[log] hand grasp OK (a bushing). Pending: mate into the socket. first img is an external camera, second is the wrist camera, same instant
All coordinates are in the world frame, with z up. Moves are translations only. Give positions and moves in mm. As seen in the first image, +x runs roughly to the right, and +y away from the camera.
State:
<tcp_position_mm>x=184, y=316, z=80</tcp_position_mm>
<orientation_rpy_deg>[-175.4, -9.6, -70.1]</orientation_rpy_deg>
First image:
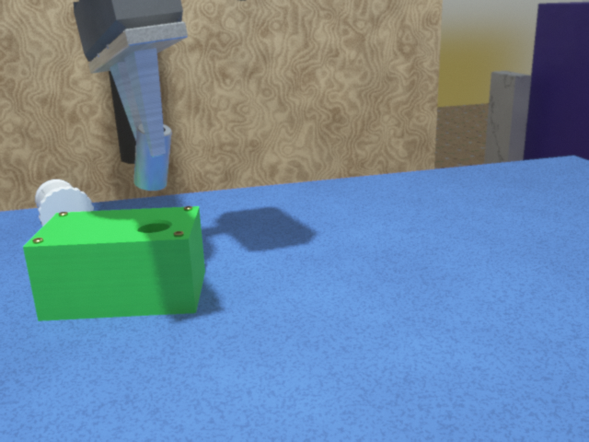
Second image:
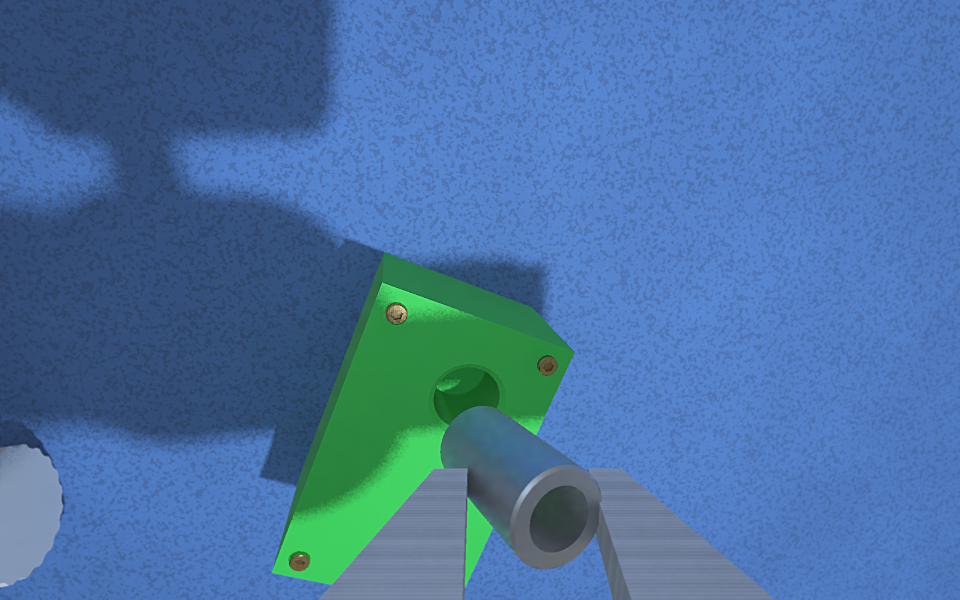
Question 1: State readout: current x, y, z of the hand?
x=184, y=316, z=80
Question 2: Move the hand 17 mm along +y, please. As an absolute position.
x=184, y=333, z=80
